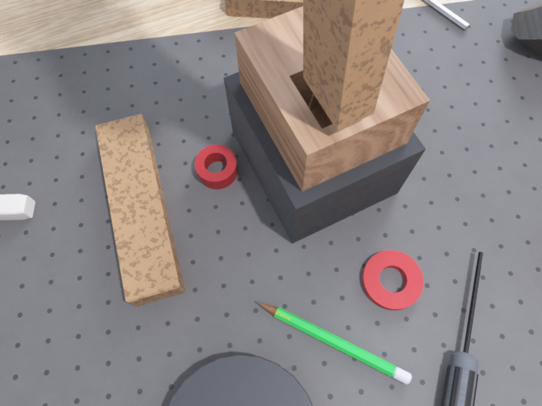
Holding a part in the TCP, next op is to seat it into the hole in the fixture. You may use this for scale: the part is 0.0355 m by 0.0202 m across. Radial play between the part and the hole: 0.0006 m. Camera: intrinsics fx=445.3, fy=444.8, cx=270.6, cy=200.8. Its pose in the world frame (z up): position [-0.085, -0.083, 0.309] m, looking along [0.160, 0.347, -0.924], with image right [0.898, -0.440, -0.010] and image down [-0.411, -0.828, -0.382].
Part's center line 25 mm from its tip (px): [341, 64]

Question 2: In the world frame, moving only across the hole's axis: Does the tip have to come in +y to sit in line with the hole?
Yes
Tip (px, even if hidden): [337, 96]

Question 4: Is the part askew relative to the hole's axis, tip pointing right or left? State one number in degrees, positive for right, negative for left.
3

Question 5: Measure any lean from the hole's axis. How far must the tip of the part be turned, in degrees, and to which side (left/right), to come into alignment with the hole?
3 degrees, left
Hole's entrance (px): [323, 94]
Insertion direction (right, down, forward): [0.01, 0.38, 0.92]

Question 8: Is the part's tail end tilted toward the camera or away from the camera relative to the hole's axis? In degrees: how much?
Toward, 2 degrees

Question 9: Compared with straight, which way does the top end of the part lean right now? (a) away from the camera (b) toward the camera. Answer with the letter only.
b
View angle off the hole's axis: 36 degrees
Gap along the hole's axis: 9 mm

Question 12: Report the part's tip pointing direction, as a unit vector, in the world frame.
[0.06, 0.00, -1.00]

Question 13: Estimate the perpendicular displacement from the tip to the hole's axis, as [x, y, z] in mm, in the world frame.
[-1.9, 9.7, 0.0]
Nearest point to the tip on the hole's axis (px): [324, 83]

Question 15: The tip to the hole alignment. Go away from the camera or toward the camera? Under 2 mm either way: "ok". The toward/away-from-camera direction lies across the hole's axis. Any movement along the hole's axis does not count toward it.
Away
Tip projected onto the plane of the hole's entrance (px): [335, 106]
